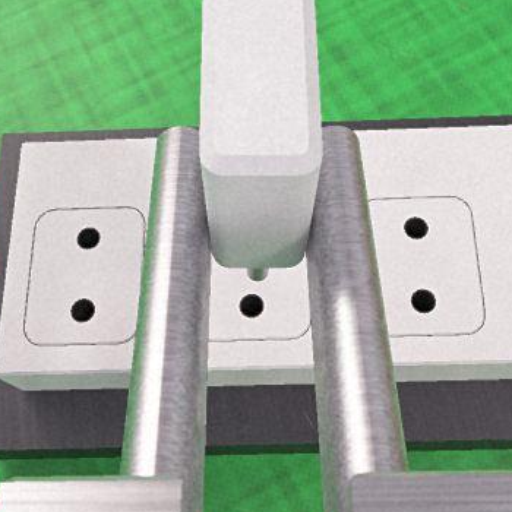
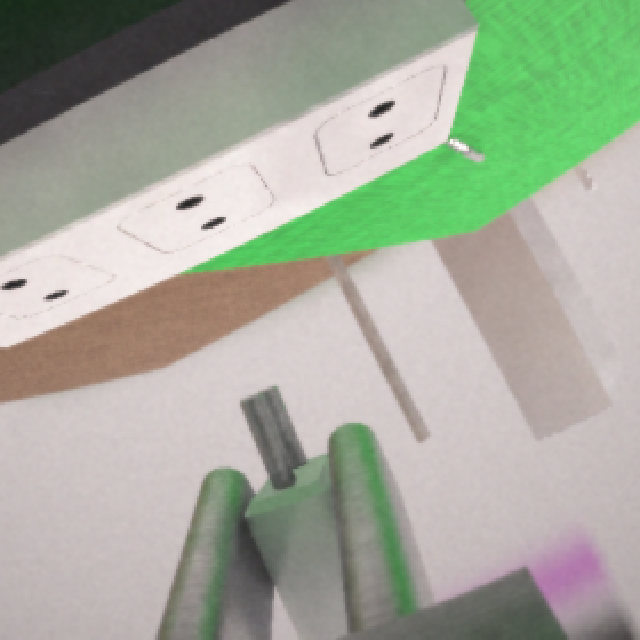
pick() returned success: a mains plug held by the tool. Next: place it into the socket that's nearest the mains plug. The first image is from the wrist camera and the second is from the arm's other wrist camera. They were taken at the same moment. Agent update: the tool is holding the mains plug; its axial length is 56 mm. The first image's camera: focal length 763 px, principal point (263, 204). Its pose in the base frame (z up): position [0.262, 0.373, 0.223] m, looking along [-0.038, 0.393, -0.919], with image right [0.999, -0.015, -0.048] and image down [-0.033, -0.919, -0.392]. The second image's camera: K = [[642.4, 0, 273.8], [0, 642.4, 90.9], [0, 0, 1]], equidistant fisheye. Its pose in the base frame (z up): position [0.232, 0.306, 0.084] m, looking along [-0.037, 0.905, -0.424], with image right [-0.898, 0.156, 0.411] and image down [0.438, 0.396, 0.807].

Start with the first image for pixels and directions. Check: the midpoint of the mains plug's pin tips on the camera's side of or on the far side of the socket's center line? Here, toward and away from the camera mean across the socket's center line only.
Camera's side
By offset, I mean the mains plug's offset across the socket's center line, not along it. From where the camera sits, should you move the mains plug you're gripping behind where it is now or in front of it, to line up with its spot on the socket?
Behind
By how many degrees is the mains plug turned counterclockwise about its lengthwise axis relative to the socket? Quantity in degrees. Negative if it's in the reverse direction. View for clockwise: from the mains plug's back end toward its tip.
0
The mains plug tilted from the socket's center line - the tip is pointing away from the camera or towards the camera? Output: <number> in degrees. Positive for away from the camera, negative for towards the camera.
-1
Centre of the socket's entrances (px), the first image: (251, 268)
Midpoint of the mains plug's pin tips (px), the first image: (257, 227)
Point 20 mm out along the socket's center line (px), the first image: (245, 240)
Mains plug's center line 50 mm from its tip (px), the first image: (259, 87)
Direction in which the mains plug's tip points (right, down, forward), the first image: [-0.01, 0.42, 0.91]
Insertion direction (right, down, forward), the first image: [0.05, 0.39, 0.92]
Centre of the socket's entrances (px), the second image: (202, 213)
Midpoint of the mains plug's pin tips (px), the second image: (259, 392)
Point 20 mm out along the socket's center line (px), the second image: (240, 300)
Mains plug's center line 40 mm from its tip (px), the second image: (335, 575)
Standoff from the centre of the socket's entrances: 38 mm
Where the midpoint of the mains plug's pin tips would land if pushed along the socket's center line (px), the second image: (182, 216)
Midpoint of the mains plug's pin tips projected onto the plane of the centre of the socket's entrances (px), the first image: (265, 283)
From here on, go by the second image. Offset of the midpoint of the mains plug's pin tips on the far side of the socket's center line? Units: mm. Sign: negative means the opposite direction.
-3
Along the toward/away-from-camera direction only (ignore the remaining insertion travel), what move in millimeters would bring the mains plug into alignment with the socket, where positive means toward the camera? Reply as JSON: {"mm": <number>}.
{"mm": -3}
